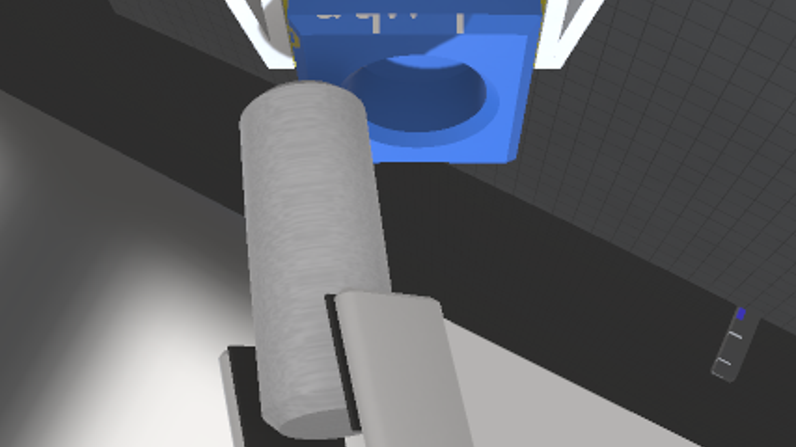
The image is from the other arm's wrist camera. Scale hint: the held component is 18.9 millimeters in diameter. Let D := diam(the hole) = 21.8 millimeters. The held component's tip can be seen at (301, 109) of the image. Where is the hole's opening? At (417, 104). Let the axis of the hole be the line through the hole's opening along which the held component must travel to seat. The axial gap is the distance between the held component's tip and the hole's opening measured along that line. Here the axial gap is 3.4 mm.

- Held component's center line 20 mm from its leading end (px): (314, 227)
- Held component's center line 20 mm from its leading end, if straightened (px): (293, 229)
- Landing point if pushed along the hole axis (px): (303, 91)

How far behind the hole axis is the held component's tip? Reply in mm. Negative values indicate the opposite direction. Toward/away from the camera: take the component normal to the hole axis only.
-2.7

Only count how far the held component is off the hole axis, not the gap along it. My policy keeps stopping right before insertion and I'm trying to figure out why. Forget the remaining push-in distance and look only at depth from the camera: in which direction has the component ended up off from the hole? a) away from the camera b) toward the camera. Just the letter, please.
b

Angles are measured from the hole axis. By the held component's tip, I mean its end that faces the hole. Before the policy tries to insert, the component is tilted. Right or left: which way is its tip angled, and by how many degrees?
Left, 8.3 degrees
